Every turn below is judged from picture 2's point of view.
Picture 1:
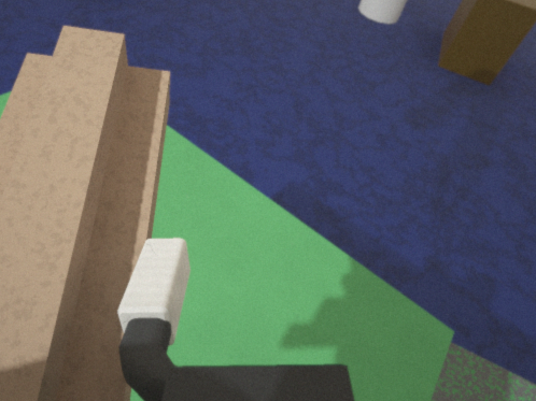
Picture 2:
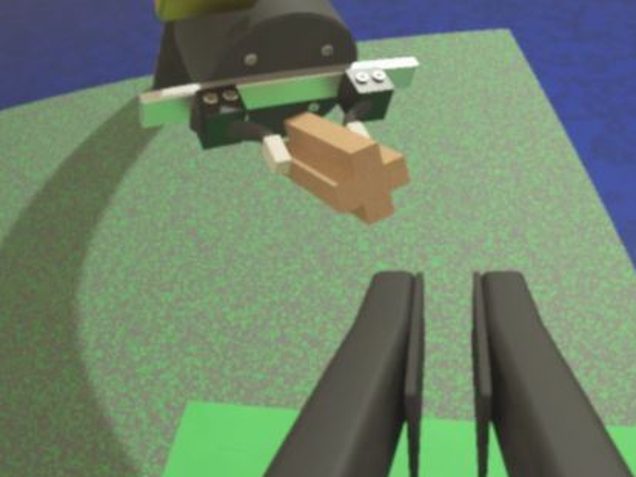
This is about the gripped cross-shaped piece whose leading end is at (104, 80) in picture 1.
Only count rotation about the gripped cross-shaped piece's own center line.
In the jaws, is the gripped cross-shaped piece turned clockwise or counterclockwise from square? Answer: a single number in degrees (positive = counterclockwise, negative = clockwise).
13
